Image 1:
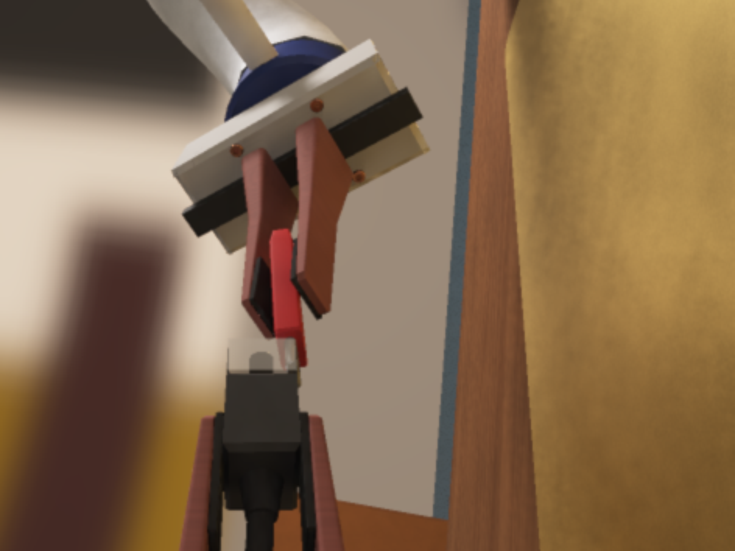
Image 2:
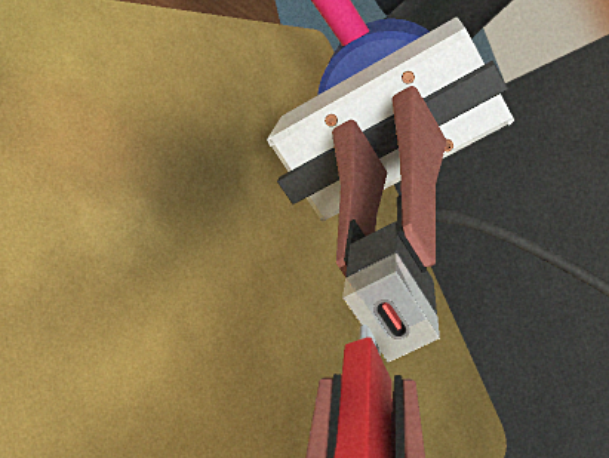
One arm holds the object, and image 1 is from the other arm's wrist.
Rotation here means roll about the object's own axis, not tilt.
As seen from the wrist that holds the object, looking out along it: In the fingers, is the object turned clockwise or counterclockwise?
counterclockwise
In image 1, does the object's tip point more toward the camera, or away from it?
toward
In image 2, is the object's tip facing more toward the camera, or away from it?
away
